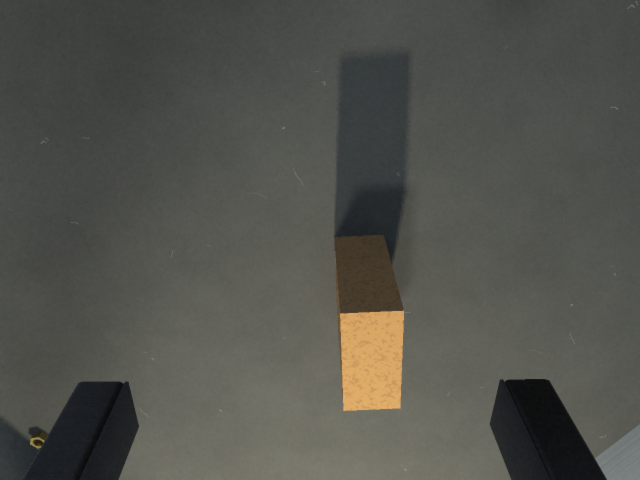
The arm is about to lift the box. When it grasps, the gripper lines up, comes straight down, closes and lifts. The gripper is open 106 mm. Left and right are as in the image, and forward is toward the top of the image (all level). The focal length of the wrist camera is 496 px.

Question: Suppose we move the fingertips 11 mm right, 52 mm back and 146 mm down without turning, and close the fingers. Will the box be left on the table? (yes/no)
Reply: no
